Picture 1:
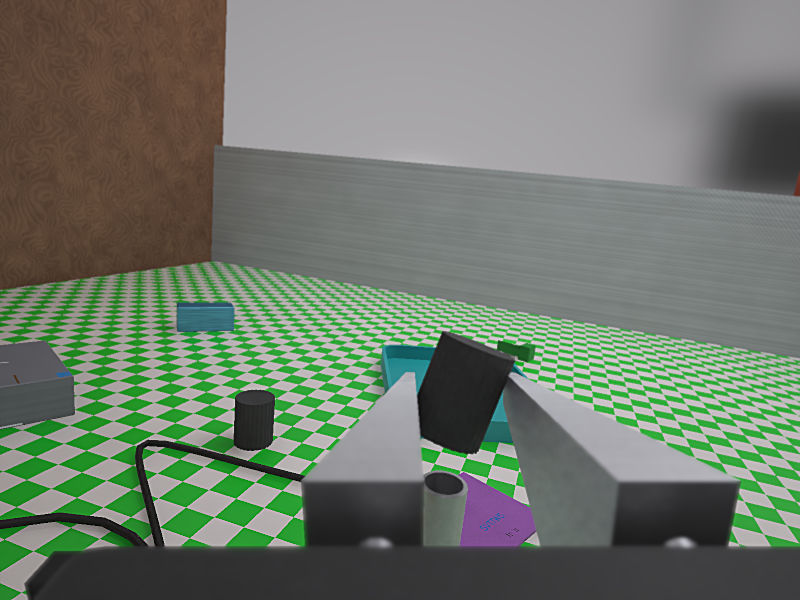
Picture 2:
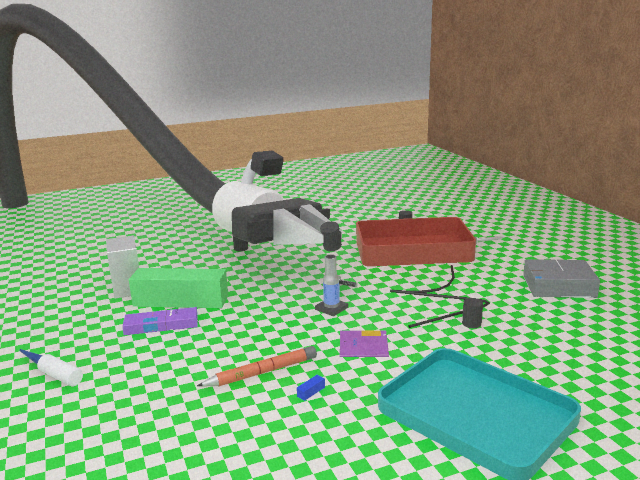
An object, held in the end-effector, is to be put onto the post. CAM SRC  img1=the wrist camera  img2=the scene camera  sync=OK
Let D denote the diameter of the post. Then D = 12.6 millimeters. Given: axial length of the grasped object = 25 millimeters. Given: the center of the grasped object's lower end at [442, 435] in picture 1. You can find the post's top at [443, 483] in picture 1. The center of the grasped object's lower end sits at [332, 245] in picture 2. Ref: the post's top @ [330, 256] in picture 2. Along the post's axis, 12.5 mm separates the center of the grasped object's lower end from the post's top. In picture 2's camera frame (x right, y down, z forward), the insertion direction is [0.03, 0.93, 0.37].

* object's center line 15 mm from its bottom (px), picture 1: [464, 381]
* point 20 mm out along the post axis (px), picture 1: [453, 411]
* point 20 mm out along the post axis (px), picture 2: [330, 239]
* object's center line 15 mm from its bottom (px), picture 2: [330, 234]
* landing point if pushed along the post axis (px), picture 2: [332, 256]
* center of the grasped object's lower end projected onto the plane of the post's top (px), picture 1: [436, 479]
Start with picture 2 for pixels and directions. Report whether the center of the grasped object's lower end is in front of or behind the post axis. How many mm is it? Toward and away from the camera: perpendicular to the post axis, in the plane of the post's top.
0 mm
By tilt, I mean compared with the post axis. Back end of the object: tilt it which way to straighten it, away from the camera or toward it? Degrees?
Away from the camera, 16°
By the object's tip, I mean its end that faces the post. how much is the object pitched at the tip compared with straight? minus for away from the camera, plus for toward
-16°
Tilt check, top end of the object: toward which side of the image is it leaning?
Left
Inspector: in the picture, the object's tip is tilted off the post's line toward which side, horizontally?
Right
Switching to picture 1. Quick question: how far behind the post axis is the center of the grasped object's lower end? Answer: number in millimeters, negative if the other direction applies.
1
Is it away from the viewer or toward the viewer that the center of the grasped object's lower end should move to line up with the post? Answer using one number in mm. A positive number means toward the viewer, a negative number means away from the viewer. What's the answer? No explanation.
1
